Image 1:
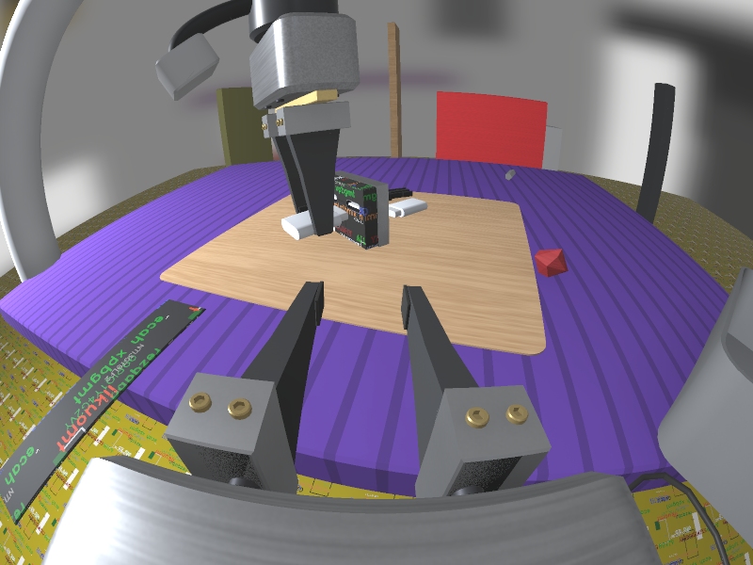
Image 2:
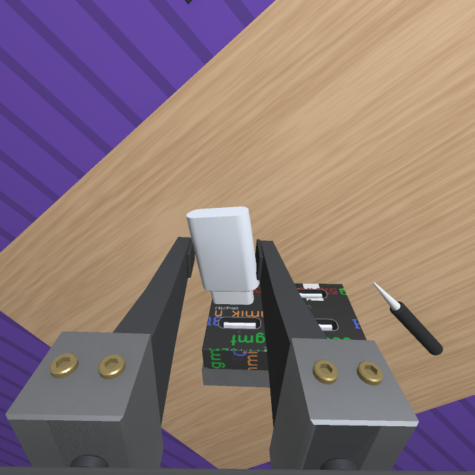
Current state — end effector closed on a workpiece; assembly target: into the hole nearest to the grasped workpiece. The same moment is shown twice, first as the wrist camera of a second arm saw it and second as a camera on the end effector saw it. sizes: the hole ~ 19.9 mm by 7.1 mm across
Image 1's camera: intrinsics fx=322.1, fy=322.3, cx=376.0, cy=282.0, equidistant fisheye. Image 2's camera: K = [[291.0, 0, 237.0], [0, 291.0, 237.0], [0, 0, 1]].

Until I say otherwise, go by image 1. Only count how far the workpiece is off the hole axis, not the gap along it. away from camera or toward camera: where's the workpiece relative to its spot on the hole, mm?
toward camera, 2.1 mm

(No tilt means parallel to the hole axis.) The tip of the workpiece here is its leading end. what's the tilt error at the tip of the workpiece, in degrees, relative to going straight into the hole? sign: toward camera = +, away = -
-6.4°

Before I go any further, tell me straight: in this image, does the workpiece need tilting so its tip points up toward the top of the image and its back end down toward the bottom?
No

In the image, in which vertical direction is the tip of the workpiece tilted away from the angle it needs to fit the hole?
Up

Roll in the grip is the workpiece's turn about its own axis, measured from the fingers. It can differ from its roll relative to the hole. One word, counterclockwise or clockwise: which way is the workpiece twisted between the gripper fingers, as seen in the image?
clockwise

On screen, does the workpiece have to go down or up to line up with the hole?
Up

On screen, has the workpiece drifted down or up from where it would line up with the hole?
Down

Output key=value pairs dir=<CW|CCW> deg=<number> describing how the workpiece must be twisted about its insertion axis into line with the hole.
dir=CCW deg=8.5

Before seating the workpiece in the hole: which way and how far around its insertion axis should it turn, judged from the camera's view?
counterclockwise 8.5°

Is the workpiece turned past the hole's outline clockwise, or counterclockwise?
clockwise
